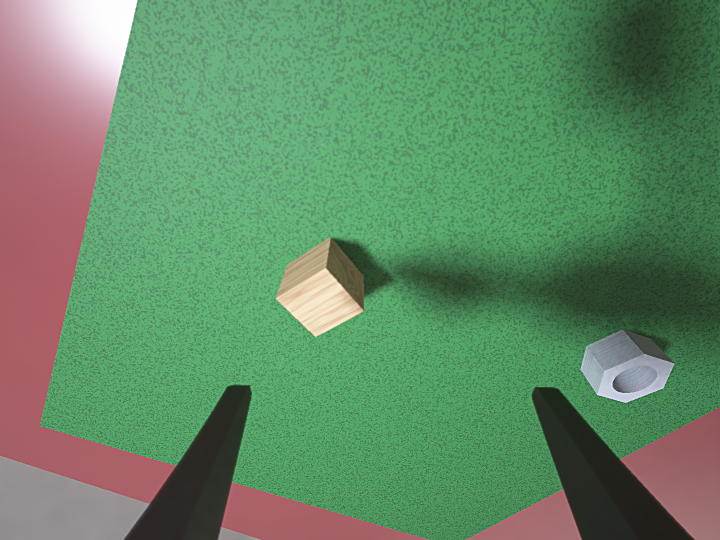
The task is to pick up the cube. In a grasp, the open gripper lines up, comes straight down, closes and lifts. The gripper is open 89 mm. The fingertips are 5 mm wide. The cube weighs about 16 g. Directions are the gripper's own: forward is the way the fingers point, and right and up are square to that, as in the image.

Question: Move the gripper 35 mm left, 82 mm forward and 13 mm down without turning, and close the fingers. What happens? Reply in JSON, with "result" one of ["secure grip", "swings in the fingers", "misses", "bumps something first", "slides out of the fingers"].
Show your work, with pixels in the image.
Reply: Open fingertips: [229, 275] and [397, 276]
Their height above the table: 8 mm
Way in: clear.
The fingers overlap it by 22 mm from their tips.
Width at the pads: 41 mm
Once gripped, the pads press on it head-on.
Weight: about 16 g
Center of mass: [323, 286], 2 mm horizontally from the middle of where it's gripped
The pads can hold that.
Answer: {"result": "secure grip"}
